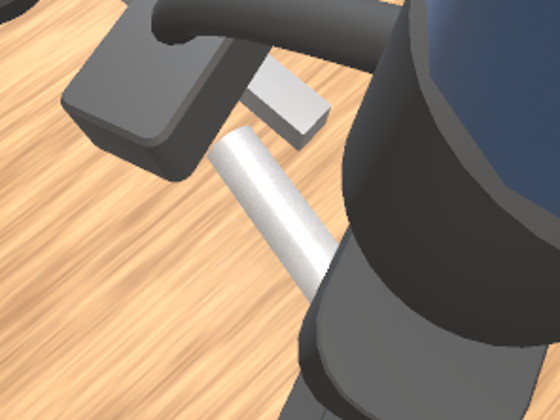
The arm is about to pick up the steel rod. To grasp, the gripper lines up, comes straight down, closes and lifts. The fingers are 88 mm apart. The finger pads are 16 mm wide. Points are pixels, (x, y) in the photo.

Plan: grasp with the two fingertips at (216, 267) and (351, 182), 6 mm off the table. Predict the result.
It's held firmly, and lifts cleanly.
